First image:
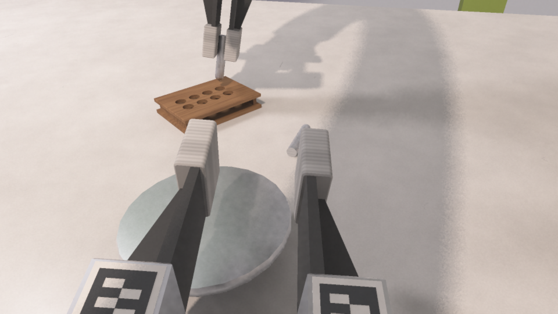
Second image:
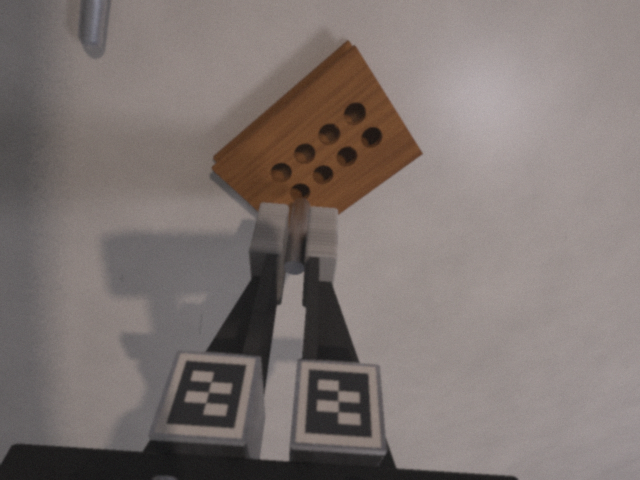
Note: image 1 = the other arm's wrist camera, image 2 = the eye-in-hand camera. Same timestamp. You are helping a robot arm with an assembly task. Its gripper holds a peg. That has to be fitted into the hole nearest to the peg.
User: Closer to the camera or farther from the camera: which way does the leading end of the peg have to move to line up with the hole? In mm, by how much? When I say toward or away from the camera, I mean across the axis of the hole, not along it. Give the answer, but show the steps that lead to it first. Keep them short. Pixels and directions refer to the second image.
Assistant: The second image: tip at (302, 201), hole at (300, 192)
The first image: tip at (218, 80), hole at (219, 88)
Let g be the gap along the axis, d the offset away from the second image's camera, and s the offset to the right in the second image
s ≈ -0.1 mm
In the second image it looks 3.3 mm out along the axis: 0.5 g + 0.87 d = 3.3
In the first image it looks 6.2 mm out along the axis: 0.92 g + 0.39 d - 0.02 s = 6.2
Solving: g = 6.8 mm, d = -0.1 mm
Answer: Farther, 0.1 mm
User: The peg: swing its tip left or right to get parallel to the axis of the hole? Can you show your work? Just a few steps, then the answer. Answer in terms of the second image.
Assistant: Tip at (302, 201)
30 mm back along its center line: (295, 260)
If it were straight, that would be at (313, 250)
The difference has a component of 20.9 px left
At about 3.21 px/mm, that's 20.9 / 3.21 = 6.5 mm
Its back end leans asin(6.5 / 30) = 13° that way, so its tip points right
Answer: Left
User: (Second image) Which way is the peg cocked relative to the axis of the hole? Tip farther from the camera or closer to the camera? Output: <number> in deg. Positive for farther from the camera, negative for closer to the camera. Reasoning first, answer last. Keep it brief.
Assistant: Tip at (302, 201)
30 mm back along its center line: (295, 260)
If it were straight, that would be at (313, 250)
The difference has a component of 7.1 px farther from the camera
At about 2.48 px/mm, that's 7.1 / 2.48 = 2.9 mm
Its back end leans asin(2.9 / 30) = 6° that way, so its tip points closer to the camera
Answer: -6
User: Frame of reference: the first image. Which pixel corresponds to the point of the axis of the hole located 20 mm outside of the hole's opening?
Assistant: (216, 63)
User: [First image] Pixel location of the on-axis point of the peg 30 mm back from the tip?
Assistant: (222, 39)
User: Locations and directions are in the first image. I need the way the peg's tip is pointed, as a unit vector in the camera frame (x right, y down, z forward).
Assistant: [-0.17, 0.89, 0.43]
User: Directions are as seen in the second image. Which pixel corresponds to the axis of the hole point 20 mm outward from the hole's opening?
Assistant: (306, 220)
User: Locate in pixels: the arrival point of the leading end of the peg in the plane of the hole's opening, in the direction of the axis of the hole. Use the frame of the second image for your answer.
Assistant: (299, 192)
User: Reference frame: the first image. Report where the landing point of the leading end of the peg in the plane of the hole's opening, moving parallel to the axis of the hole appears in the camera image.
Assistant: (220, 88)
